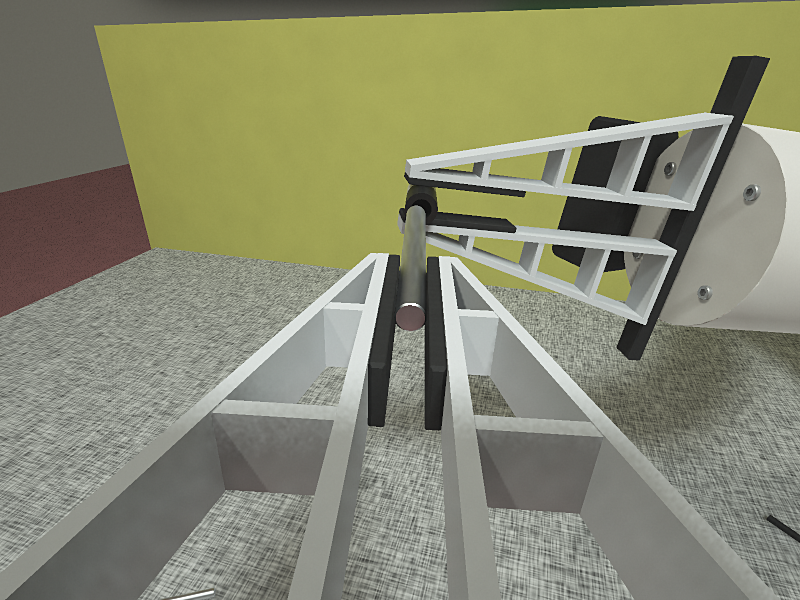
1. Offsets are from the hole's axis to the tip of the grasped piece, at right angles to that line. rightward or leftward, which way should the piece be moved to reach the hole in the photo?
rightward
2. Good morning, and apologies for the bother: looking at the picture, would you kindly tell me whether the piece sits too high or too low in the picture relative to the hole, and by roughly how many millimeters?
Too high, by 1.1 mm
